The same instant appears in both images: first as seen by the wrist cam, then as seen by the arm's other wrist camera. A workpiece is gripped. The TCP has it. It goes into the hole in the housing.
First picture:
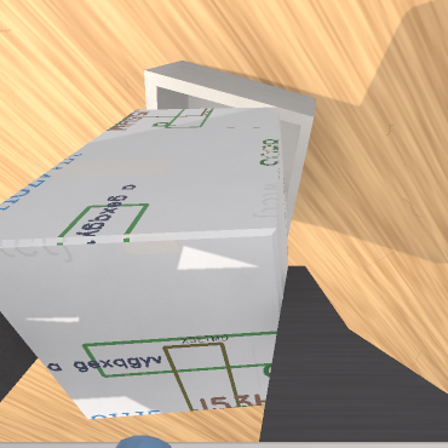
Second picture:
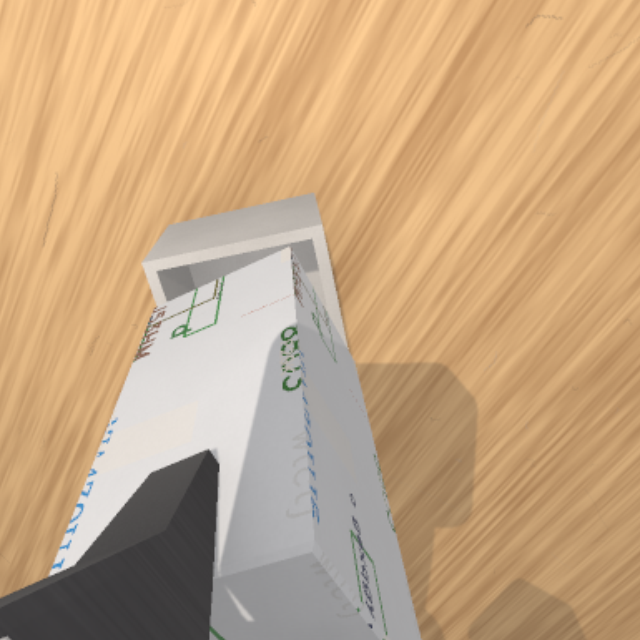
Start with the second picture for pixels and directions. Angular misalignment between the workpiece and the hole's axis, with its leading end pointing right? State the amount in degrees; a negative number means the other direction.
-2
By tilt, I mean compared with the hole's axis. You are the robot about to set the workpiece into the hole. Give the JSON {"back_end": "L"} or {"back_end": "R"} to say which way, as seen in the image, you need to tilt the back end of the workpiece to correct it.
{"back_end": "L"}
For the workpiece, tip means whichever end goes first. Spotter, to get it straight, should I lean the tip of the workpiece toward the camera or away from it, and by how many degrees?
Away from the camera, 6°
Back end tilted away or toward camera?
away
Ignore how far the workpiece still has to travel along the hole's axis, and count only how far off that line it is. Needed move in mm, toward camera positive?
-1 mm
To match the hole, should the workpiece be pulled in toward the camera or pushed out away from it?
Pushed out
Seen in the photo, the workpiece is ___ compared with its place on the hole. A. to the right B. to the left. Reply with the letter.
A
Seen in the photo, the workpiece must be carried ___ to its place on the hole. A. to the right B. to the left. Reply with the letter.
B
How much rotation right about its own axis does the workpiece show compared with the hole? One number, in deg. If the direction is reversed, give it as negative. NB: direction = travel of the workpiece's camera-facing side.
-14
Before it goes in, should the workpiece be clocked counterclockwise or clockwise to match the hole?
clockwise
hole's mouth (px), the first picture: (225, 175)
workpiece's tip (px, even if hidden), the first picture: (221, 176)
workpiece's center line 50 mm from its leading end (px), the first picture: (197, 243)
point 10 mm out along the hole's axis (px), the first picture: (219, 184)
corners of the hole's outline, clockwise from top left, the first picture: (156, 86), (301, 125), (277, 243), (161, 217)
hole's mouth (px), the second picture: (251, 324)
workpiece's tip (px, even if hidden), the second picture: (256, 333)
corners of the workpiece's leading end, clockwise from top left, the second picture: (158, 307), (288, 248), (350, 358), (229, 404)
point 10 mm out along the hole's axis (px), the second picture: (249, 340)
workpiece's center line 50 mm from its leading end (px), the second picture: (250, 466)
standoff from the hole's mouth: 7 mm
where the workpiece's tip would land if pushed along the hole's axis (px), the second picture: (257, 323)
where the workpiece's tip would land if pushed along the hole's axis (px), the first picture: (225, 170)
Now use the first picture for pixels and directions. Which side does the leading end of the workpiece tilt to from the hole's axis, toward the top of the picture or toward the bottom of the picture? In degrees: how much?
up, 1°
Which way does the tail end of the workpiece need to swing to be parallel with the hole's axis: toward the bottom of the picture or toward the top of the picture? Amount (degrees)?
up, 1°
